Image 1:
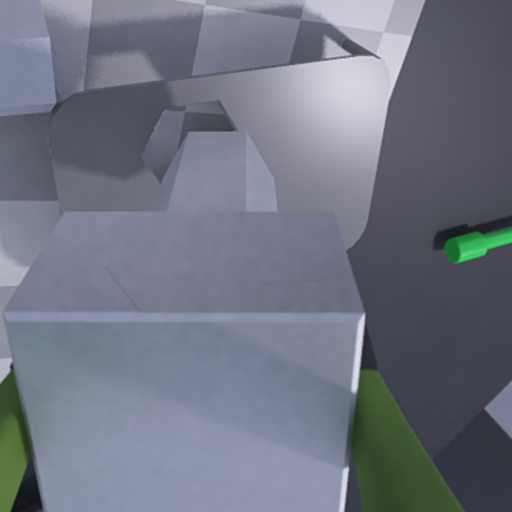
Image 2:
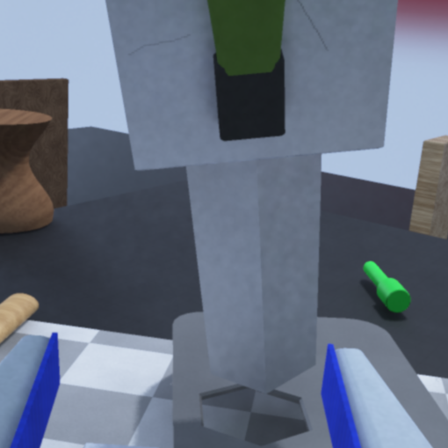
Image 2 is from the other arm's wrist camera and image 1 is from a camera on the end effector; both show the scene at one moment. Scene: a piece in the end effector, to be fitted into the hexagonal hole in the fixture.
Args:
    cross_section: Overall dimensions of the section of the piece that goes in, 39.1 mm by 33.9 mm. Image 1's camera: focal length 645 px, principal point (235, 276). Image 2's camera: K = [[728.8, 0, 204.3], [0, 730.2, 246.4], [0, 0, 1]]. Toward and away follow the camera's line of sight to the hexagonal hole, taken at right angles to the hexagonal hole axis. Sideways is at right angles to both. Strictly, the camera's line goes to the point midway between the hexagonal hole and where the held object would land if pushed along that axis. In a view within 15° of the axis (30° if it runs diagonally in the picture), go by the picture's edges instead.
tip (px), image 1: (218, 178)
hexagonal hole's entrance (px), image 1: (192, 149)
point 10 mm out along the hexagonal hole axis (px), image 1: (202, 161)
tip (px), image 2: (260, 346)
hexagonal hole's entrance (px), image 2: (253, 411)
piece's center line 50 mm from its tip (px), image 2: (254, 231)
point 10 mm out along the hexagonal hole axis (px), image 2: (256, 384)
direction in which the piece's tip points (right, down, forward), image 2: [0.08, 0.75, 0.66]
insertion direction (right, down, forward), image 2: [-0.07, 0.95, 0.30]
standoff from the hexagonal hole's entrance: 2.37 cm
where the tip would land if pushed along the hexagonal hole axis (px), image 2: (253, 409)
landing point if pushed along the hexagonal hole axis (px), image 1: (195, 149)
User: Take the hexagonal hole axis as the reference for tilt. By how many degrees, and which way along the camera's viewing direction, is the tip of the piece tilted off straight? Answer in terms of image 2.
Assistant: 25° away from the camera
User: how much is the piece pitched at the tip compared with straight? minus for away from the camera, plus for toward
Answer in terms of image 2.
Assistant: -25°
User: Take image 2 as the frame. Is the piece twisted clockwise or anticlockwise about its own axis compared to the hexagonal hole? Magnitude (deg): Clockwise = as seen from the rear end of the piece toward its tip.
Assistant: 0 deg
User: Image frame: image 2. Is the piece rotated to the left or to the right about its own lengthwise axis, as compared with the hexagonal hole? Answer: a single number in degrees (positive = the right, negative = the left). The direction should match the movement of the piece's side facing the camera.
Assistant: 0
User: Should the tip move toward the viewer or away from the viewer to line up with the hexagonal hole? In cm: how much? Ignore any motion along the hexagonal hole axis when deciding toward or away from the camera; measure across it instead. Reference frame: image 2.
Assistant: toward, 0.11 cm
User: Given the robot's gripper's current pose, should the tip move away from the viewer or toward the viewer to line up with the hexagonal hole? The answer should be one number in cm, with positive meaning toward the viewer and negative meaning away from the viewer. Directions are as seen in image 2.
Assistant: 0.11
